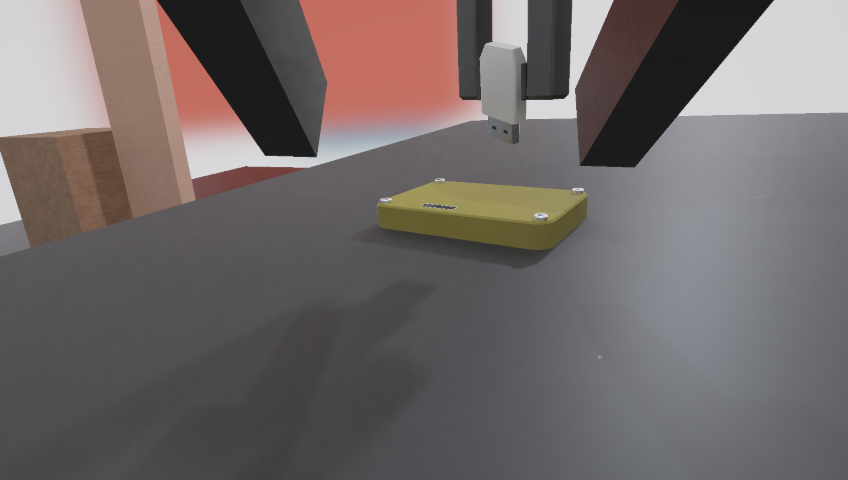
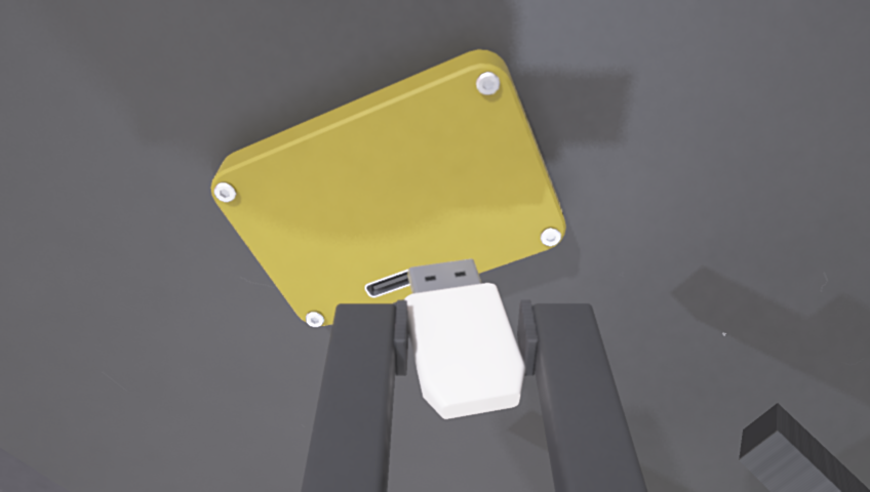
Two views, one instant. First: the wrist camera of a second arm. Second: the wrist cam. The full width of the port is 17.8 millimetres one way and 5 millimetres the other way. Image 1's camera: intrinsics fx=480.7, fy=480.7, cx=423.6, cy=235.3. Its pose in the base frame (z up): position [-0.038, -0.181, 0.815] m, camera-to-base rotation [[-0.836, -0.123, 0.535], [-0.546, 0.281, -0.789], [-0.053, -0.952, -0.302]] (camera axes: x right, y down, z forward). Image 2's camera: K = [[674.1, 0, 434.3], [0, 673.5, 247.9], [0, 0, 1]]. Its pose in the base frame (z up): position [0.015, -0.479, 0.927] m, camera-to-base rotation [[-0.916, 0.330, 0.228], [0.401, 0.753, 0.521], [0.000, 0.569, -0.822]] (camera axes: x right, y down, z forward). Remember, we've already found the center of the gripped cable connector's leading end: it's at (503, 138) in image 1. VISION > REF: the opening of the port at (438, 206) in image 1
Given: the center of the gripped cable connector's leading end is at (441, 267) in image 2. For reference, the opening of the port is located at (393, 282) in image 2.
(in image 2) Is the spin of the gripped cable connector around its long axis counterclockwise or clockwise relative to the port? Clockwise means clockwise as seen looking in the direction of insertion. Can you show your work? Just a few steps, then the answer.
Across its tip, its midline runs from (407, 272) to (473, 263)
Matched to the port, that would run from (410, 281) to (471, 254)
So it's rolled about 24° clockwise
Answer: Clockwise
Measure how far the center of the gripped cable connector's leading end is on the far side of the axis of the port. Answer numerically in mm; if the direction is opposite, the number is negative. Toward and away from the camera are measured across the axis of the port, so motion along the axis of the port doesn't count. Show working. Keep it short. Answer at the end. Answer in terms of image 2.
Image 2: tip at (441, 267), port at (393, 282)
Image 1: tip at (503, 138), port at (438, 206)
Let g be the gap along the axis, d the offset away from image 2's camera, and s the offset to the right in image 2
s ≈ 13.1 mm
In image 2 it looks -4.7 mm out along the axis: 0.61 g + 0.79 d - 0.04 s = -4.7
In image 1 it looks 29.6 mm out along the axis: 0.97 g - 0.13 d - 0.21 s = 29.6
Solving: g = 29.6 mm, d = -28.1 mm
Answer: -28.1
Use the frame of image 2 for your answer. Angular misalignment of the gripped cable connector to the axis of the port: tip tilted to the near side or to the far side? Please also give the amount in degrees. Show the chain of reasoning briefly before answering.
Tip at (441, 267)
30 mm back along its center line: (469, 365)
If it were straight, that would be at (442, 349)
The difference has a component of 18.4 px to the far side
At about 3.32 px/mm, that's 18.4 / 3.32 = 5.5 mm
Its back end leans asin(5.5 / 30) = 11° that way, so its tip points to the near side
Answer: Near side, 11 degrees
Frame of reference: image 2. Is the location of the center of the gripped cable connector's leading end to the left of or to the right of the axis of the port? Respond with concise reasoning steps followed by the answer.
Tip at (441, 267), port at (393, 282)
Gap along the axis ≈ 29.6 mm
Pushed straight in, it lands at (440, 207)
Its miss has a component of 43.6 px right
Scale that way ≈ 3.32 px/mm
Offset = 43.6 / 3.32 = 13.1 mm
Answer: Right
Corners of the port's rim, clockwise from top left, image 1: (419, 206), (425, 203), (457, 207), (452, 209)
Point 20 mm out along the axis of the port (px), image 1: (436, 164)
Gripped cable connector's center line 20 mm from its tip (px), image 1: (503, 95)
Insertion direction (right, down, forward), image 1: [0.05, 0.95, 0.30]
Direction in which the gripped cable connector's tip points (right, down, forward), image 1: [0.10, 0.83, 0.55]
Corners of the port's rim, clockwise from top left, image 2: (364, 286), (416, 267), (422, 279), (371, 297)
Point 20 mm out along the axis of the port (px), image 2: (390, 325)
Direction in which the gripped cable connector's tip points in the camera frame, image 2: [-0.21, -0.71, 0.68]
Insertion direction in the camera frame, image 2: [0.00, -0.57, 0.82]
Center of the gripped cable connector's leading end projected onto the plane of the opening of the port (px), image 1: (503, 201)
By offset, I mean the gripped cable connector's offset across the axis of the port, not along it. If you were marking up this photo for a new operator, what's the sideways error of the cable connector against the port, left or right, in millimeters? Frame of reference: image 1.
Right, 30.6 mm
